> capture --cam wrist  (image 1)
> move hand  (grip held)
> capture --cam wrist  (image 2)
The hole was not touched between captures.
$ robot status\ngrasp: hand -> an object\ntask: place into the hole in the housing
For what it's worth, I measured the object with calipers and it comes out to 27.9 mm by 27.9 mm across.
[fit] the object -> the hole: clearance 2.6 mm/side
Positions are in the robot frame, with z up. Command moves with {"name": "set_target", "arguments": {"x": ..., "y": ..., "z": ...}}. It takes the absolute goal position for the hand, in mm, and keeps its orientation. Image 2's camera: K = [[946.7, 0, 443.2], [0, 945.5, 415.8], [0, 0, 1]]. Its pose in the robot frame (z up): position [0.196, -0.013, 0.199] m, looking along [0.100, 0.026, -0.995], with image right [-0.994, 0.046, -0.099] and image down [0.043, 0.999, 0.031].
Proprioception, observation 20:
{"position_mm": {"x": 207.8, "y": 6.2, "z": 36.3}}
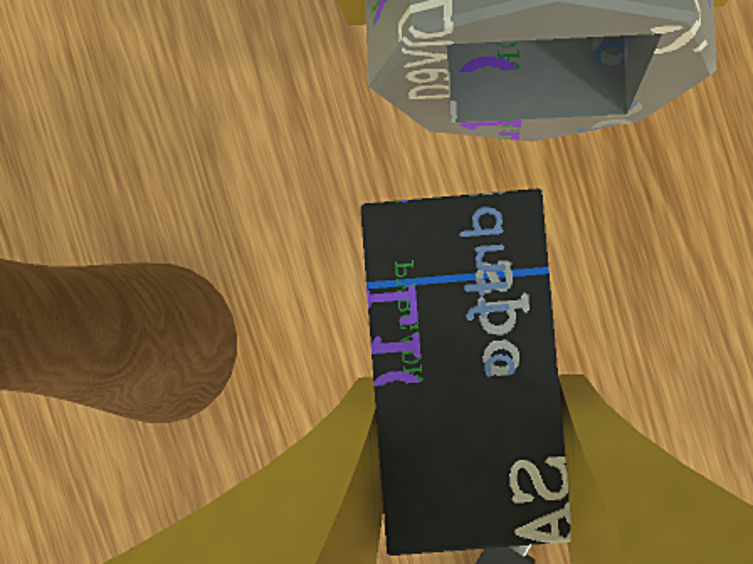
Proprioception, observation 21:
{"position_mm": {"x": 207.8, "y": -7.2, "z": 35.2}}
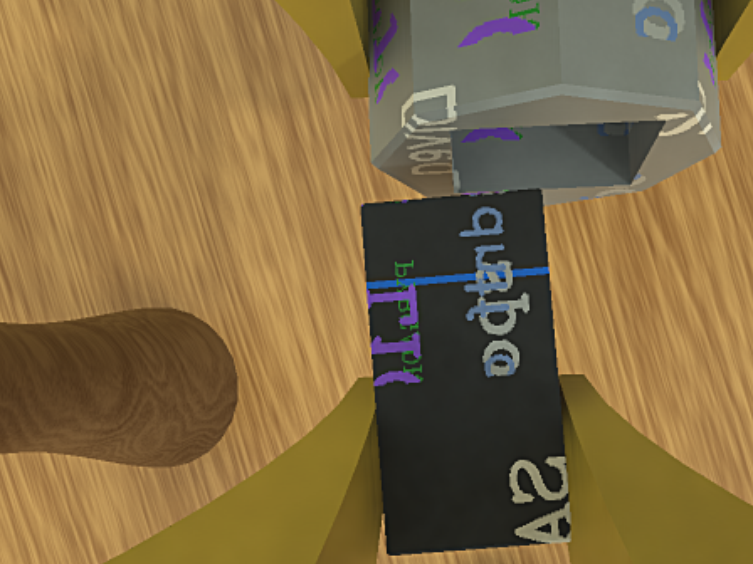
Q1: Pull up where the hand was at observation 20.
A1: {"x": 207.8, "y": 6.2, "z": 36.3}

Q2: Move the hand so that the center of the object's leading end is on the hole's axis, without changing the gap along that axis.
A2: {"name": "set_target", "arguments": {"x": 191.2, "y": -6.9, "z": 31.9}}
